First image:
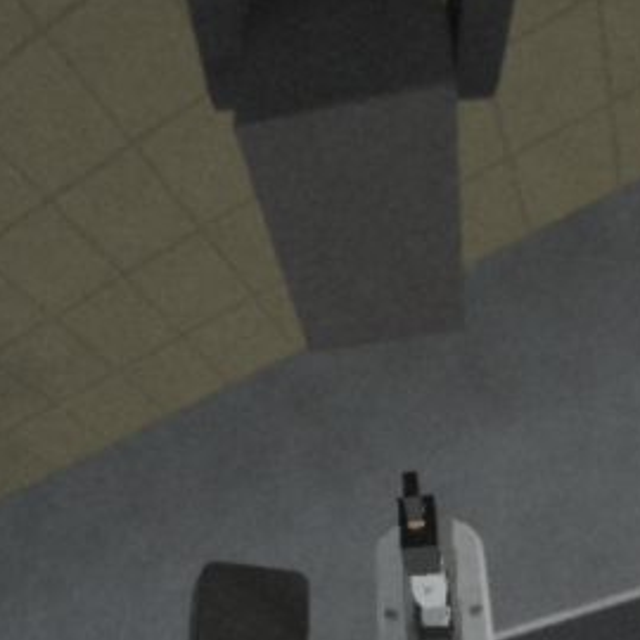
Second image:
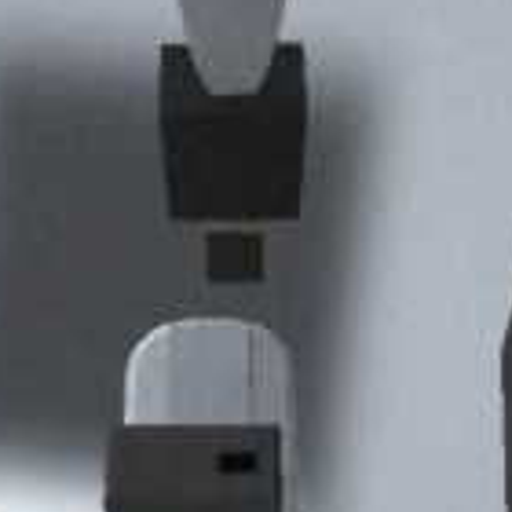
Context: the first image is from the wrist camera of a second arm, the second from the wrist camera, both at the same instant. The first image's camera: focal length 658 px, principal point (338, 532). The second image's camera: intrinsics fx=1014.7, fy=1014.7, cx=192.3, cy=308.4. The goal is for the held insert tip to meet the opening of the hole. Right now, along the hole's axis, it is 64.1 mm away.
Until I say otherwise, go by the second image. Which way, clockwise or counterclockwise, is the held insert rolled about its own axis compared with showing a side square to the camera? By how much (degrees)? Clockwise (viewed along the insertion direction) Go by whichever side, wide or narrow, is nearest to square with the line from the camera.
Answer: 0°
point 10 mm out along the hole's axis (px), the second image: (237, 439)
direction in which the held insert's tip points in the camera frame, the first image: [-0.19, -0.45, -0.87]
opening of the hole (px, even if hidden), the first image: (378, 200)
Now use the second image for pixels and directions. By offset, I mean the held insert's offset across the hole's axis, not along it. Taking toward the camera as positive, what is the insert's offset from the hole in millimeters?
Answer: 3 mm
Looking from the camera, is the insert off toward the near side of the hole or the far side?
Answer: Near side
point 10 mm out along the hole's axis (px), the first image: (389, 268)
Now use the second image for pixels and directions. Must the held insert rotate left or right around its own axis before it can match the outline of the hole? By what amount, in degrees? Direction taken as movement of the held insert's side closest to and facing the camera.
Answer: 0°
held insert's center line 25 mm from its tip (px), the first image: (420, 538)
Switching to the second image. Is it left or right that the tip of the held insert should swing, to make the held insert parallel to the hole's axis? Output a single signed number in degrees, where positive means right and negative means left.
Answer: 0
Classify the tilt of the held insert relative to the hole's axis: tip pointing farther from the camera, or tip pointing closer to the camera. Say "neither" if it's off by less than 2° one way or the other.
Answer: neither
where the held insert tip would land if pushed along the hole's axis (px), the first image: (356, 204)
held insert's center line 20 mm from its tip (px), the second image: (233, 163)
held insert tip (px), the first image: (410, 484)
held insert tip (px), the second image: (234, 273)
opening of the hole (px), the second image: (237, 463)
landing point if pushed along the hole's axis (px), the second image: (237, 477)
